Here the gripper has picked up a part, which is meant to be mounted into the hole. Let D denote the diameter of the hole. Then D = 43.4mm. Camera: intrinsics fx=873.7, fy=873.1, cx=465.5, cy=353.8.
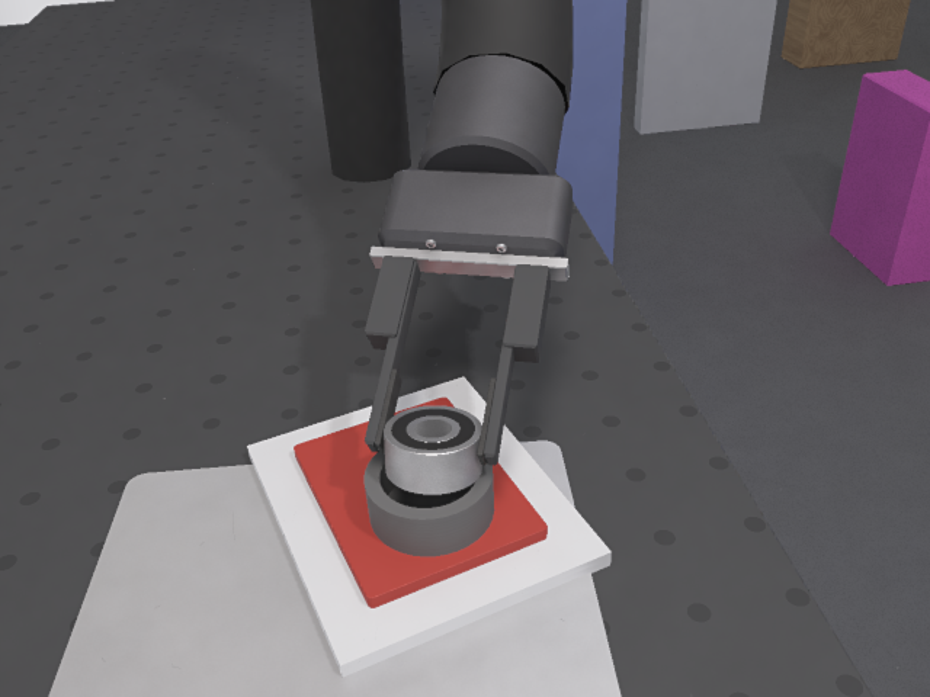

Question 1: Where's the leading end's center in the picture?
(434, 467)
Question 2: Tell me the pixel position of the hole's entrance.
(428, 473)
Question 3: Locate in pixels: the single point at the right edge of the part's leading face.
(482, 464)
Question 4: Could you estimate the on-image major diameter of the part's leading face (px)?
97 px
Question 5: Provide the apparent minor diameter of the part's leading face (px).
52 px
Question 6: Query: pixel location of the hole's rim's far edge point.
(425, 441)
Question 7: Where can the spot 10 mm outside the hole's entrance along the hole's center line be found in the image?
(426, 455)
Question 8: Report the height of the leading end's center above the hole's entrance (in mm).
3.8 mm
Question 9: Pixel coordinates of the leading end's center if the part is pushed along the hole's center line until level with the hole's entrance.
(434, 473)
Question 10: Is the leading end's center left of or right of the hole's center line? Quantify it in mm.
Right, 2.7 mm
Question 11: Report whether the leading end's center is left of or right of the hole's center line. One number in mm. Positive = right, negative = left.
2.7
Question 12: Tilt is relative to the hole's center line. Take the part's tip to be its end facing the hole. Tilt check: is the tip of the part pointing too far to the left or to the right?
left
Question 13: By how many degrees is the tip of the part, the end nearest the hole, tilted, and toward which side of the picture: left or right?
3° to the left
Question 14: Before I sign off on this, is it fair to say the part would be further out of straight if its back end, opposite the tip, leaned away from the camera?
Yes
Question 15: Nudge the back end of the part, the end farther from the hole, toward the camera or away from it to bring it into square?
Toward the camera
